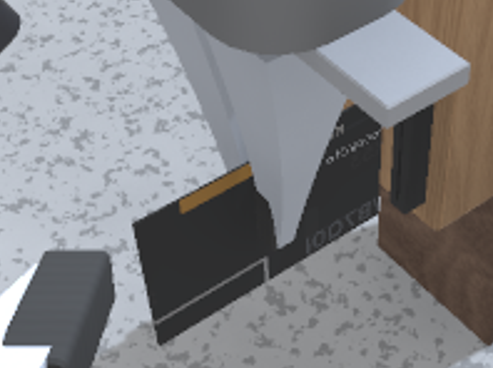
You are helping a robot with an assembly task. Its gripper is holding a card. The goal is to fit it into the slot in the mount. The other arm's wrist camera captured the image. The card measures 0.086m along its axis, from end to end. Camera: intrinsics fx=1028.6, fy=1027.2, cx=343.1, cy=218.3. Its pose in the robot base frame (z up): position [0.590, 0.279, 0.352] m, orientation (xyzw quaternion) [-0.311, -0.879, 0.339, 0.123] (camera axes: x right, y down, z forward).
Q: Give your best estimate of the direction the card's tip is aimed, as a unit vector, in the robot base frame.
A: [-1.00, 0.00, 0.00]
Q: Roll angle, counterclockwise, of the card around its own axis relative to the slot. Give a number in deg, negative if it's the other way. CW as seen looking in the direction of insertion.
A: 0.0
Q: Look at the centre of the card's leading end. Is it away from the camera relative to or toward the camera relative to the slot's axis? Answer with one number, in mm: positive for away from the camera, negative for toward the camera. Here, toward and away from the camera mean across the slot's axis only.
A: 0.0
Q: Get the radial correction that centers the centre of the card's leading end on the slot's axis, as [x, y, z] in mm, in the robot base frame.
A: [0.0, 0.0, 0.0]
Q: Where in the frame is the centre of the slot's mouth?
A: (400, 143)
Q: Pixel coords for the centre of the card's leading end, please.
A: (380, 155)
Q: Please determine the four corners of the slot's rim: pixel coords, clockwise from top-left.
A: (403, 79), (406, 81), (398, 201), (395, 199)
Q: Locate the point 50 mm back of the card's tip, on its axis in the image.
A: (251, 229)
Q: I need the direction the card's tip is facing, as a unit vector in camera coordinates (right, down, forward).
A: [0.78, -0.46, 0.43]
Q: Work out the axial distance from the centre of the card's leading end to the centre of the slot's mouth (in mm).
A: 8.5 mm
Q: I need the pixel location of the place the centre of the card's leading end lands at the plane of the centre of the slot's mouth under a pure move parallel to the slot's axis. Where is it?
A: (400, 143)
